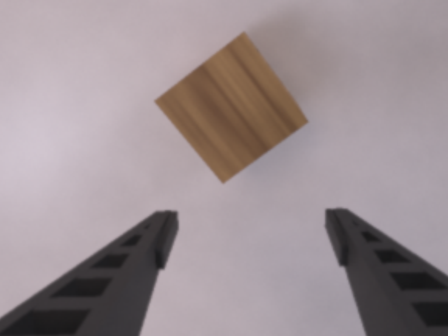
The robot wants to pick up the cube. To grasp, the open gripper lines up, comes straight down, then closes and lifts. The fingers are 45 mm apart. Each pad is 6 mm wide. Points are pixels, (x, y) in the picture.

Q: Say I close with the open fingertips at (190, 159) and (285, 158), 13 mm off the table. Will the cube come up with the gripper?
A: No
